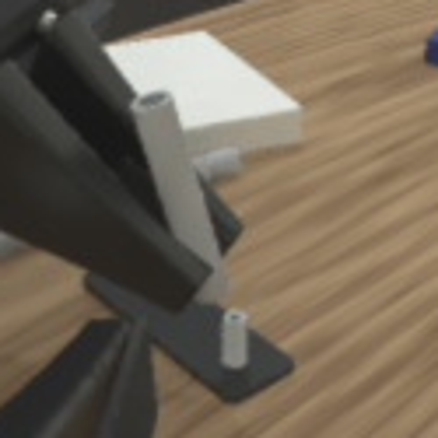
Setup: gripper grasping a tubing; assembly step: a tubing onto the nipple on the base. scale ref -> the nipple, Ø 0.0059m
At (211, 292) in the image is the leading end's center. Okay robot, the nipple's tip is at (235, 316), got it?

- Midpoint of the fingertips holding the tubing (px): (212, 271)

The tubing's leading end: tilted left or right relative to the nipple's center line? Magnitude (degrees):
14° right

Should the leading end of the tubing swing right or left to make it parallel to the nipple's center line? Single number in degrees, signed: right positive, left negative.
-14
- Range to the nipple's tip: 21.8 cm
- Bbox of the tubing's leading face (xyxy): [193, 281, 230, 304]
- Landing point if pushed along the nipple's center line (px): (212, 319)
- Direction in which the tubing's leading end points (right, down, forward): [0.18, 0.75, 0.64]
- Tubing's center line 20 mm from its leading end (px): (188, 219)
